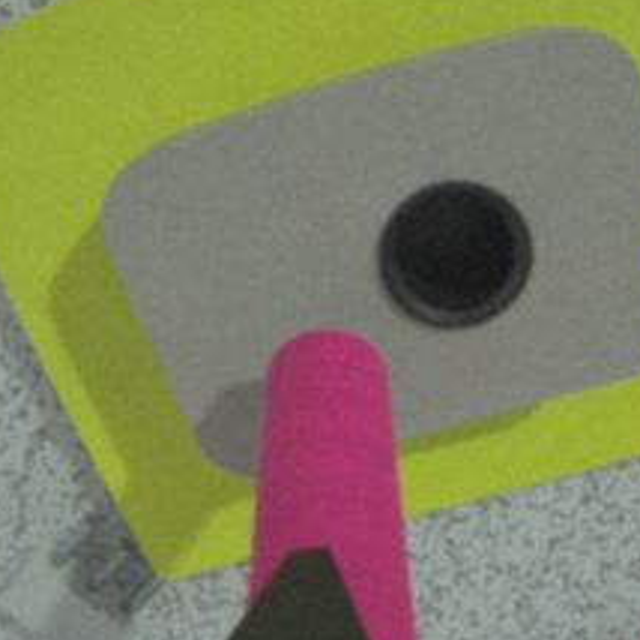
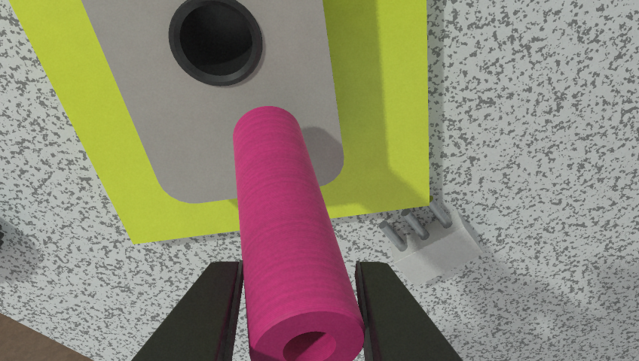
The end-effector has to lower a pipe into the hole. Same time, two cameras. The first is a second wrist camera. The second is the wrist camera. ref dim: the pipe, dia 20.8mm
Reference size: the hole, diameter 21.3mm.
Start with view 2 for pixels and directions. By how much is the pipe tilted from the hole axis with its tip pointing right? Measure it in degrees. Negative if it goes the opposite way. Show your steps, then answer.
Tip at [267, 137]
50 mm back along its center line: [289, 248]
If it were straight, that would be at [252, 250]
The difference has a component of 35.0 px right
At about 4.56 px/mm, that's 35.0 / 4.56 = 7.7 mm
Its rear end leans asin(7.7 / 50) = 9° that way, so its tip points left
So: -9
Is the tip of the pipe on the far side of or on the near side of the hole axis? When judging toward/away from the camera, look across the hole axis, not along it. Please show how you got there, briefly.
View 2: tip at [267, 137], hole at [215, 43]
View 1: tip at [326, 381], hole at [457, 258]
Let g be the gap along the axis, d the offset away from view 2's camera, and s the offset to the right in view 2
s ≈ 21.8 mm
In view 2 it looks 17.4 mm out along the axis: 0.36 g + 0.91 d - 0.19 s = 17.4
In view 1 it looks 10.3 mm out along the axis: 0.32 g - 0.54 d + 0.78 s = 10.3
Solving: g = 11.4 mm, d = 19.2 mm
So: far side
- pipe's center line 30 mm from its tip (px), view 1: [328, 504]
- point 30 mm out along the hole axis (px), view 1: [483, 321]
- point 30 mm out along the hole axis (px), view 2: [196, 83]
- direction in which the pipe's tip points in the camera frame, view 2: [-0.19, -0.56, 0.80]
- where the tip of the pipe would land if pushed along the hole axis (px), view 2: [269, 119]
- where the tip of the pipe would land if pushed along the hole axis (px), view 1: [327, 353]
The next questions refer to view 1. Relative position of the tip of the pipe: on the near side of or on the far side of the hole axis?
far side
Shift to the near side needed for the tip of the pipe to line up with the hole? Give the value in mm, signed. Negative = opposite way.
14.3
